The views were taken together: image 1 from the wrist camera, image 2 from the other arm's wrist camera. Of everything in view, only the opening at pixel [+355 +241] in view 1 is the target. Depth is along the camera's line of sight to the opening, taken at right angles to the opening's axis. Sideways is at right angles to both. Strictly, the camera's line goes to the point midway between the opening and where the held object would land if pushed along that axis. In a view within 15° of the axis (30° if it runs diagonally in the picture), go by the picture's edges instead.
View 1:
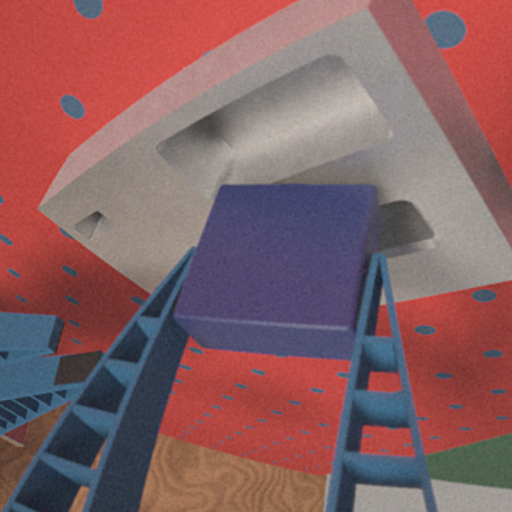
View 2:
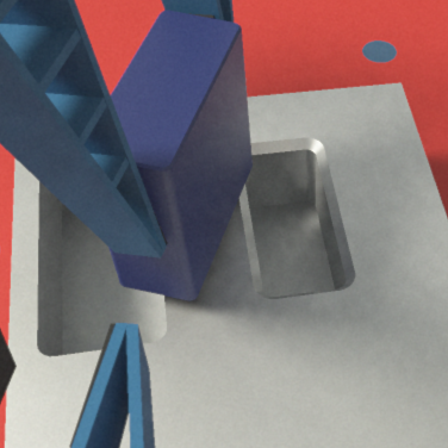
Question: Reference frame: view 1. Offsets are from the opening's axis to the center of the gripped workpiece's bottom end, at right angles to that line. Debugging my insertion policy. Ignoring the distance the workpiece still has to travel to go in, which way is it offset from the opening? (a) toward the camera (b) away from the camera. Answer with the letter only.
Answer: a
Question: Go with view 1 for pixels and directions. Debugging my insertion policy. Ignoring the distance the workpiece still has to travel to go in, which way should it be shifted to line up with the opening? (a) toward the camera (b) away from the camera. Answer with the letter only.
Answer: b
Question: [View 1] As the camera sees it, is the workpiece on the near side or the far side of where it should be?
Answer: the near side
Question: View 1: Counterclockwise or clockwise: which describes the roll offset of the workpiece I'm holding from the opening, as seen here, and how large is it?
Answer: Clockwise, 24°.
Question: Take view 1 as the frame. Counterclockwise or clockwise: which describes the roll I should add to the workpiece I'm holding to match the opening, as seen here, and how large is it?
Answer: Counterclockwise, 24°.
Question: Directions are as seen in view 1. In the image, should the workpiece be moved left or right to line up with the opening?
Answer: Right
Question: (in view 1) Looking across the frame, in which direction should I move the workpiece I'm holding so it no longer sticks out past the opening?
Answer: To the right.
